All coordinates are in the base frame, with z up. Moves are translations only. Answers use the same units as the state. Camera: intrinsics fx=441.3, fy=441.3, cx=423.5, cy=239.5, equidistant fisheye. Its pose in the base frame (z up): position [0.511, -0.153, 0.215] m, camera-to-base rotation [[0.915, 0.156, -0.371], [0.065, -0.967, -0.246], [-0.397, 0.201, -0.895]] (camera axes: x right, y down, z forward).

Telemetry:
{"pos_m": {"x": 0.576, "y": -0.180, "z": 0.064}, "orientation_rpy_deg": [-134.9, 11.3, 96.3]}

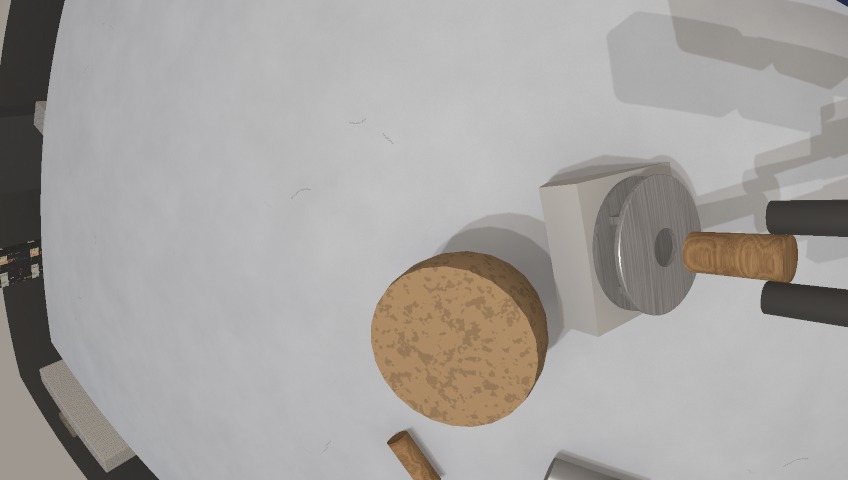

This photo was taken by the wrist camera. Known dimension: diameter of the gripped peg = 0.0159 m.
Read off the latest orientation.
[-134.9, 11.3, 96.3]
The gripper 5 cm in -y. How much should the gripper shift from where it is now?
{"x": 0.000, "y": -0.050, "z": 0.000}
